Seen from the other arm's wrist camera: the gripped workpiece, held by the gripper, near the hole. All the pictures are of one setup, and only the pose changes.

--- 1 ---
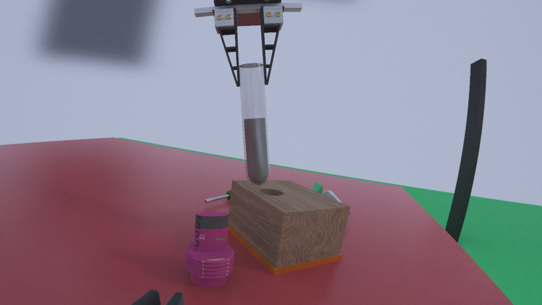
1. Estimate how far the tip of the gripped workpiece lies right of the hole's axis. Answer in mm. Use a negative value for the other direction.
-12.8
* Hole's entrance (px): [271, 192]
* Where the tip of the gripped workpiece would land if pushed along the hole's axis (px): [257, 193]

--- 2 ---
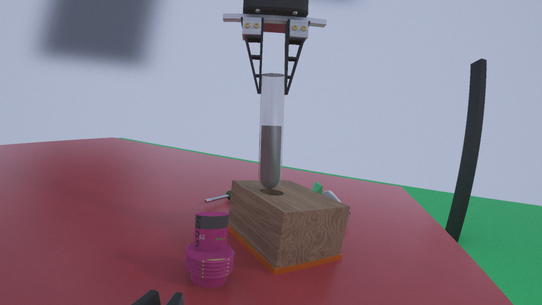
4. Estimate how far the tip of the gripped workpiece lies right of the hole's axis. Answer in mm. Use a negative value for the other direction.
-2.5
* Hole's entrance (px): [271, 192]
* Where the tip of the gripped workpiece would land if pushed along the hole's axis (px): [269, 191]

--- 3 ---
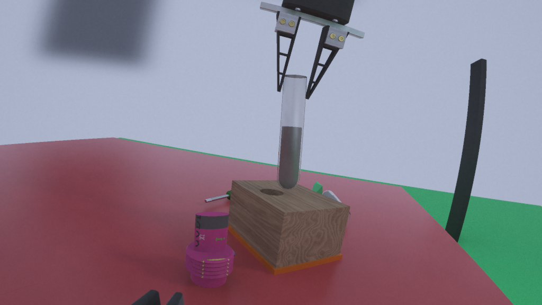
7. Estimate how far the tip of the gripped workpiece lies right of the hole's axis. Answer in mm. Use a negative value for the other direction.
+14.4
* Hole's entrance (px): [271, 192]
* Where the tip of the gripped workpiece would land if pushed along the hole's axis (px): [286, 193]

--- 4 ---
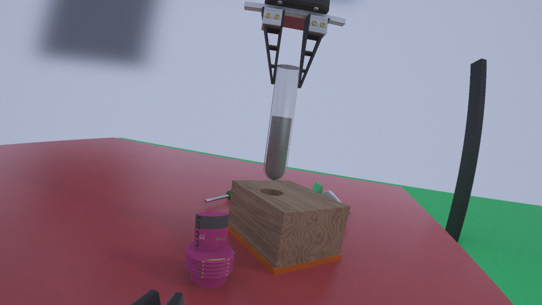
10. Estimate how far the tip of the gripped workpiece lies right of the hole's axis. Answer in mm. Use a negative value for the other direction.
0.0
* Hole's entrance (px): [271, 192]
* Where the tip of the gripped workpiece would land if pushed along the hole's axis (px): [271, 192]

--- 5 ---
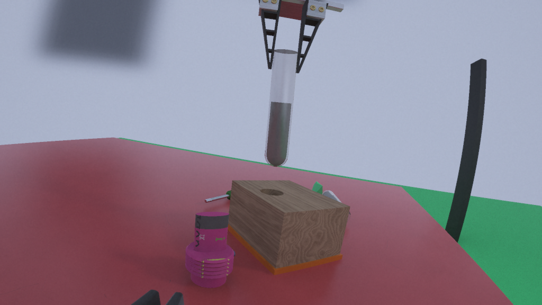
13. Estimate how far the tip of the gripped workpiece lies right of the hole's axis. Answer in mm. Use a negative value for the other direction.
+0.1
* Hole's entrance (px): [271, 192]
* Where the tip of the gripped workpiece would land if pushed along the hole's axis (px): [271, 192]

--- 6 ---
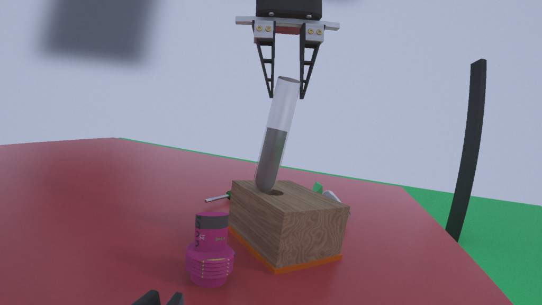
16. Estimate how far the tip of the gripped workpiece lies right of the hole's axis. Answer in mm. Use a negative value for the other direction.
-8.9
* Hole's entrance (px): [271, 192]
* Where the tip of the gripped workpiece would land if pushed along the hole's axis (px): [262, 191]

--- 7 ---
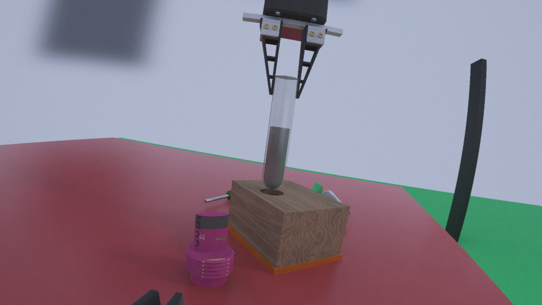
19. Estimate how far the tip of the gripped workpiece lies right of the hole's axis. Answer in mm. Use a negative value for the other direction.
-0.4
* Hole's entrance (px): [271, 192]
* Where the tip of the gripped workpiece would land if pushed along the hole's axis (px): [271, 191]

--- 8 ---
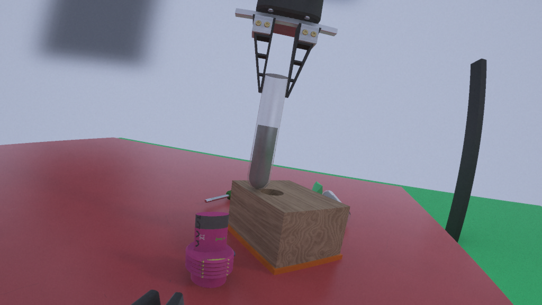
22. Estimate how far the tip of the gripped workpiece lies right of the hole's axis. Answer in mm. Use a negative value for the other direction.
-14.4
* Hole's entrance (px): [271, 192]
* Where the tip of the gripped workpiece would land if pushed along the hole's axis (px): [256, 190]
